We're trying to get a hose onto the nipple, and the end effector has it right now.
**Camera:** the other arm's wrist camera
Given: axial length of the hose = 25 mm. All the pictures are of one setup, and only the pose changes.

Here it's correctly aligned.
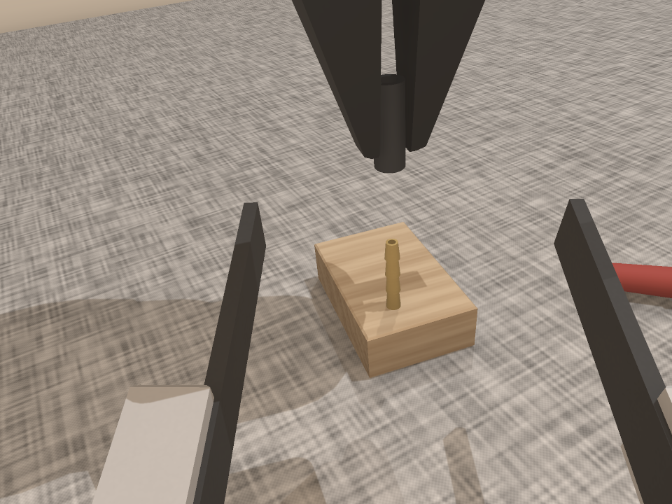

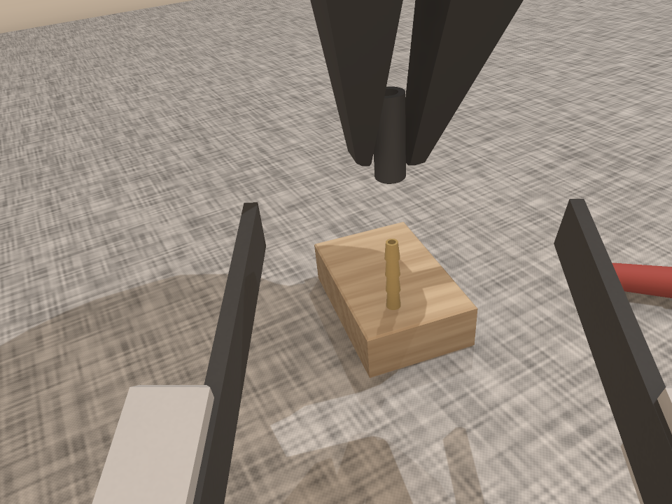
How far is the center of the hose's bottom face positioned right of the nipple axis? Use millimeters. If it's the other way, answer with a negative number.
0.0
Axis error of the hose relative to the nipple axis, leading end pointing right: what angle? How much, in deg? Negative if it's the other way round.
0
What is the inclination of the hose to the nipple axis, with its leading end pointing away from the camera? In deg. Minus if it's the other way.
0
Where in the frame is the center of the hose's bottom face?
(390, 177)
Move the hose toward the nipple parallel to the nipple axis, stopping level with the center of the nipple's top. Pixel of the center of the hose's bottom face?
(391, 242)

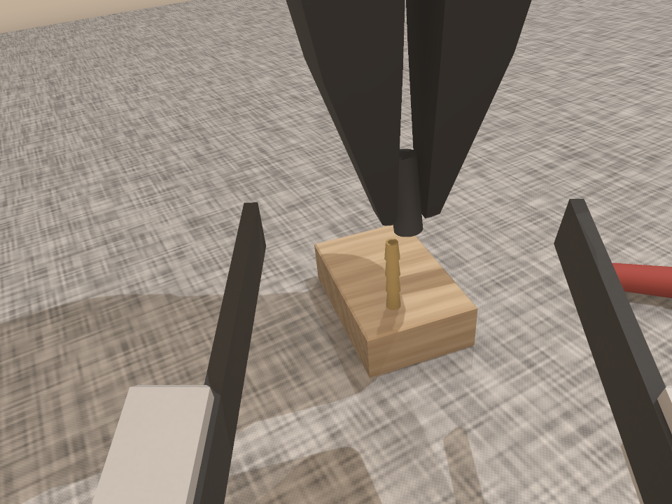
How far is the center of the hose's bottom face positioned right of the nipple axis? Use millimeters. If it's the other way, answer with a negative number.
5.3
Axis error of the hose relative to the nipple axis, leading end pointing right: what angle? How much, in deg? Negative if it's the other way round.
5
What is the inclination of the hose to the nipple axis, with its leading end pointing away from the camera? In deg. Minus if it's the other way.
-5
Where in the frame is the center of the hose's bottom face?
(408, 230)
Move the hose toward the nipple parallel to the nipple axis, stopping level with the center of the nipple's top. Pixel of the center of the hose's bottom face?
(408, 239)

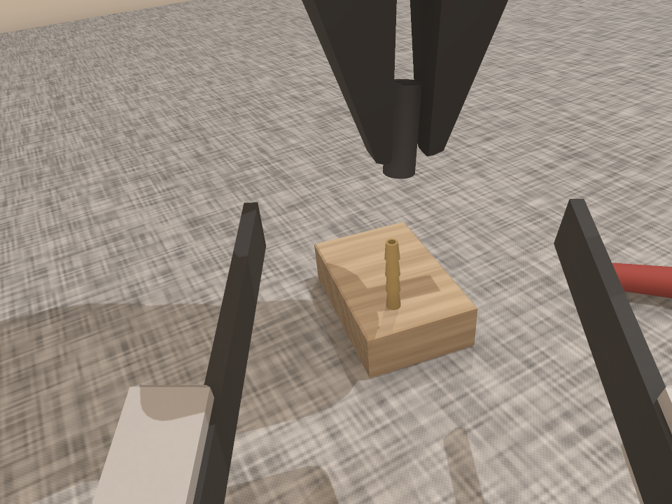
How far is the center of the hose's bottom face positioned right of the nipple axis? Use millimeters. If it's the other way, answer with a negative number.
2.5
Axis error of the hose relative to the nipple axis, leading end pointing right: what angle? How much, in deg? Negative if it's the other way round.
-4
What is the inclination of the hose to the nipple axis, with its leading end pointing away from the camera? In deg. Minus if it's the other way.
-8
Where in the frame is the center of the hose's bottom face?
(398, 173)
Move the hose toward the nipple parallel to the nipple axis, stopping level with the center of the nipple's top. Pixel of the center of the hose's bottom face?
(399, 248)

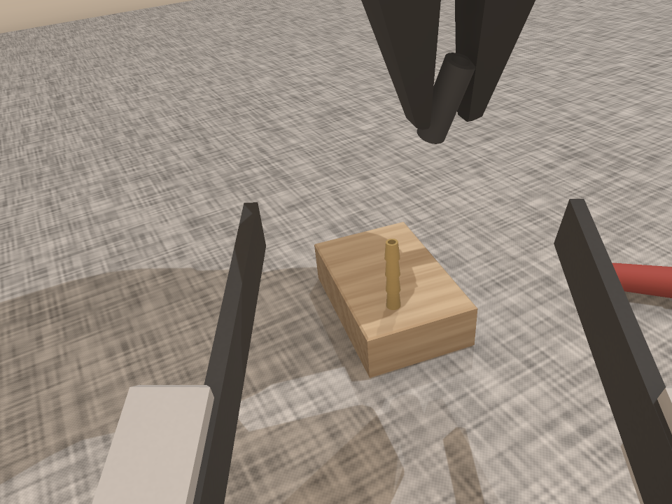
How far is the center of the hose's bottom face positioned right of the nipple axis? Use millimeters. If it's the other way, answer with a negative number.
12.1
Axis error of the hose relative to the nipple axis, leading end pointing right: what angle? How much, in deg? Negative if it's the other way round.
-18
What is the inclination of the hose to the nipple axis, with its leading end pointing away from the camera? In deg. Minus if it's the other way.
9
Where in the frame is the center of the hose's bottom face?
(430, 135)
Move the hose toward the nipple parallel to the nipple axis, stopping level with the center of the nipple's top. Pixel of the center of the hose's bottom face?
(428, 212)

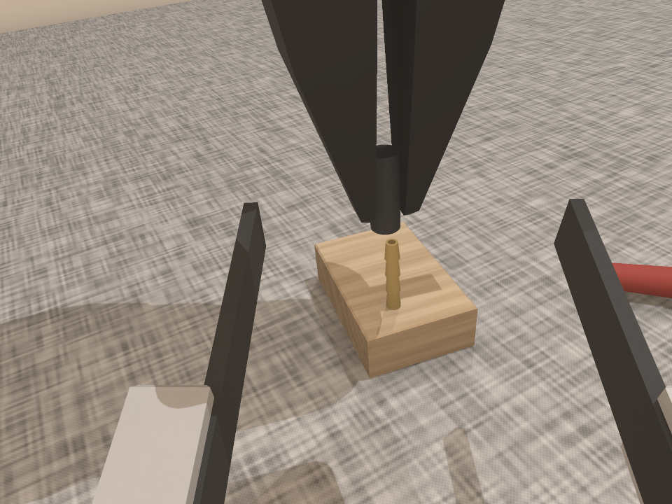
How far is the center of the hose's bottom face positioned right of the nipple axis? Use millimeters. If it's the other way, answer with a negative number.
-1.8
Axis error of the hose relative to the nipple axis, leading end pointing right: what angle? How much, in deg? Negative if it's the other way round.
0
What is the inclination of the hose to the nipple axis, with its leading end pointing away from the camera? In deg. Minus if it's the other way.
0
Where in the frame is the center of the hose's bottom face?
(385, 227)
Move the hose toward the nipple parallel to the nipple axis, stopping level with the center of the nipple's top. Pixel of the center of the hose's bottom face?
(386, 245)

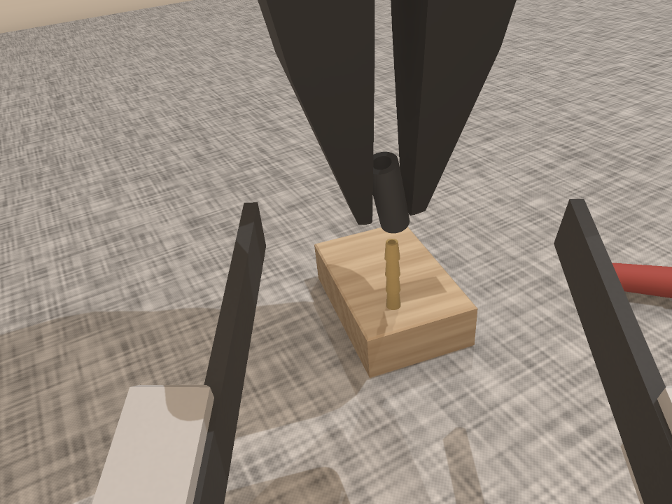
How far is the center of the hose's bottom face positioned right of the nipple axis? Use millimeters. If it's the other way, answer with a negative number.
1.2
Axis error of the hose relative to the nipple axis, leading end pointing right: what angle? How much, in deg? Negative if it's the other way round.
8
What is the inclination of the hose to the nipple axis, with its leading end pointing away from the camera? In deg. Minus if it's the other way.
16
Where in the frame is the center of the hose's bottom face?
(395, 222)
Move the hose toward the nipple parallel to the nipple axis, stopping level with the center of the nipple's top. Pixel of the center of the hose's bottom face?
(395, 240)

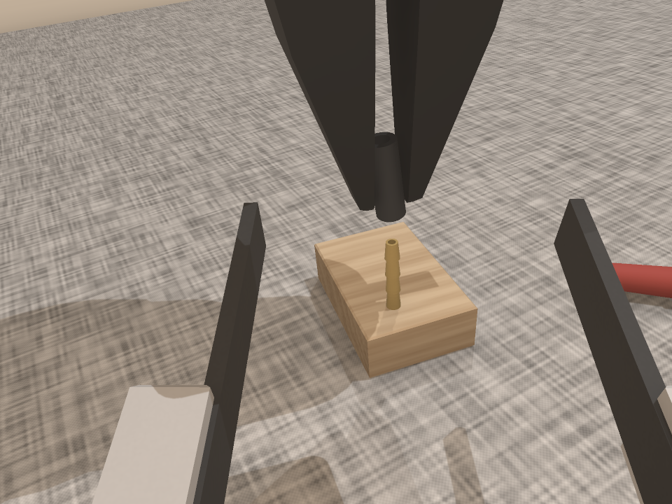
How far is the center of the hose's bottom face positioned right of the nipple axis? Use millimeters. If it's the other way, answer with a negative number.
0.0
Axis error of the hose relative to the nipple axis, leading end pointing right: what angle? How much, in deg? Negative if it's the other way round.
5
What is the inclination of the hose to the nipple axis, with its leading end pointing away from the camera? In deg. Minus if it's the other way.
3
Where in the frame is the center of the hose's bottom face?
(391, 213)
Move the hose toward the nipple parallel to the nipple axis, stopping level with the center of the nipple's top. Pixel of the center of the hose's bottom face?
(391, 242)
